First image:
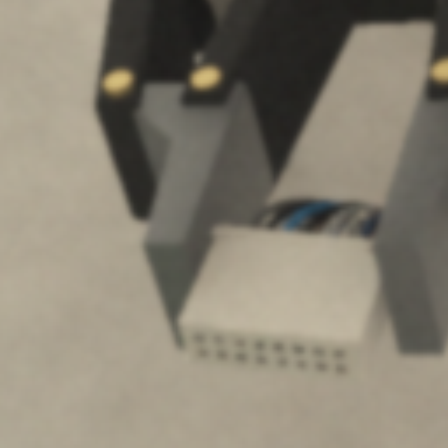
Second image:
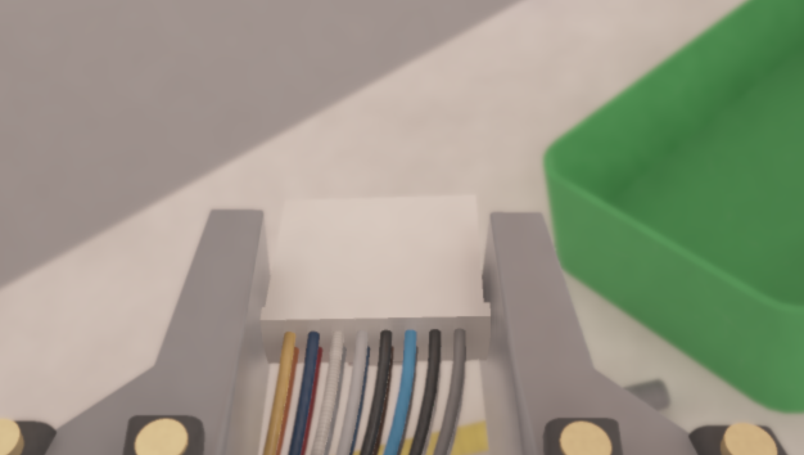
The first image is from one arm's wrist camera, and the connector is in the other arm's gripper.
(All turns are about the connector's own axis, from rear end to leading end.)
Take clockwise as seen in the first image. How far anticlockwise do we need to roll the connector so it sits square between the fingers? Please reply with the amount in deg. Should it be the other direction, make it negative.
5
